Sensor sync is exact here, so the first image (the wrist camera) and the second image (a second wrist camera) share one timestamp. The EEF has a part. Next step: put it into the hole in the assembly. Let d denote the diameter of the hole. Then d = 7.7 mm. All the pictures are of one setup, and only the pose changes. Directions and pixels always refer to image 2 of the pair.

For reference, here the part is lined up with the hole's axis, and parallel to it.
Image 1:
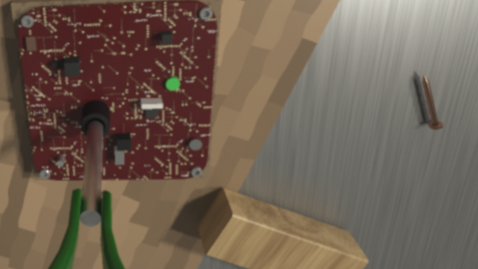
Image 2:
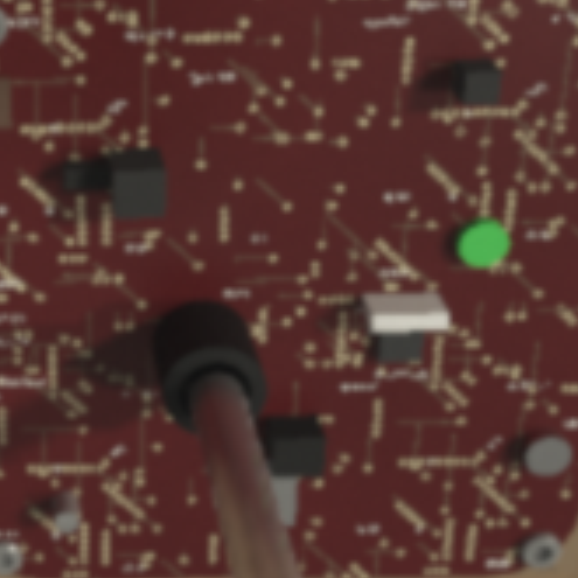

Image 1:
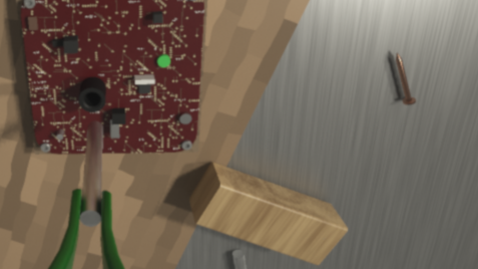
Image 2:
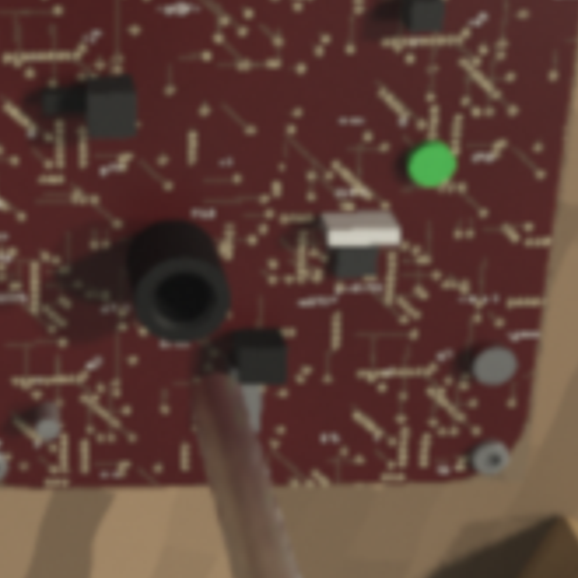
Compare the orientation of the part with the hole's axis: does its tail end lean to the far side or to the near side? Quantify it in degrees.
0°
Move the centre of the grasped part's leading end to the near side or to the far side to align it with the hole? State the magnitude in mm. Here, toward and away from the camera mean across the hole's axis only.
Near side, 4 mm
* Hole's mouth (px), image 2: [182, 301]
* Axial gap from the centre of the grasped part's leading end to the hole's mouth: 20 mm

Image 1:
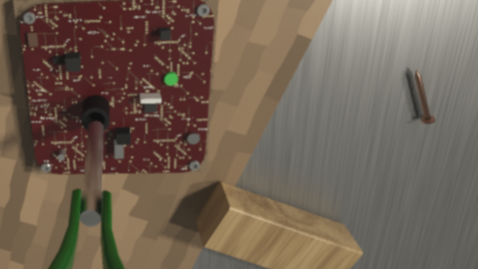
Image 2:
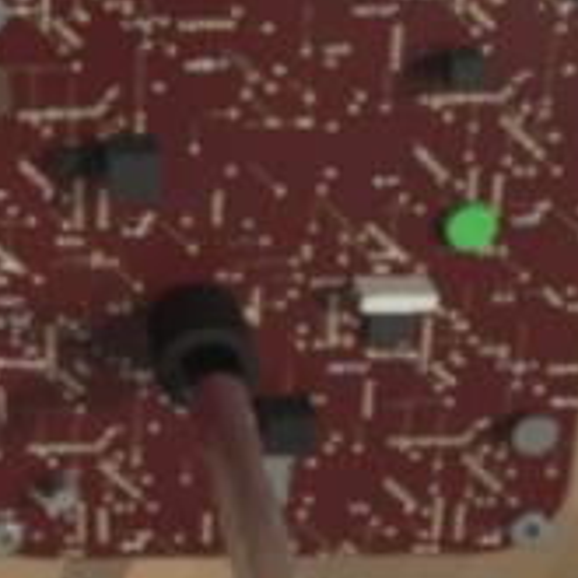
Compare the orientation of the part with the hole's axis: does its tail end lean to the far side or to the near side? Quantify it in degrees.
0°
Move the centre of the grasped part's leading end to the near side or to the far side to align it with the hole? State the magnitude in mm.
0 mm
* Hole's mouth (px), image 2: [208, 372]
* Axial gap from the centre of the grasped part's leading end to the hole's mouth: 6 mm

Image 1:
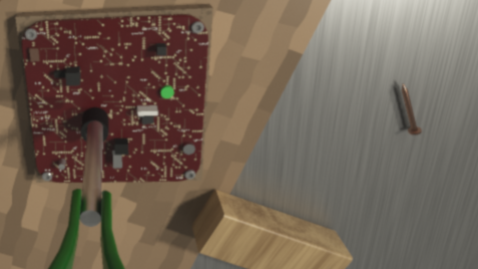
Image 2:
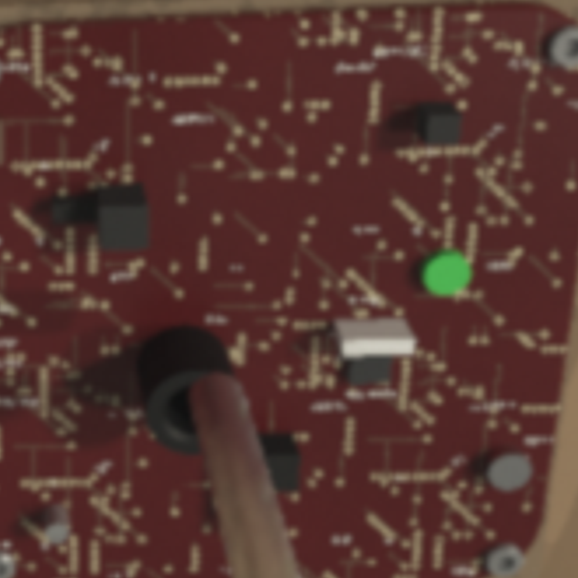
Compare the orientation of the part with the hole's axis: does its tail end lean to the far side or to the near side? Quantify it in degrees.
0°
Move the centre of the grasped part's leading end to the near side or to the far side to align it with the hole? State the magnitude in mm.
Far side, 9 mm
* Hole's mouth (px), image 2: [194, 413]
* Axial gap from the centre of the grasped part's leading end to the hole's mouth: 11 mm
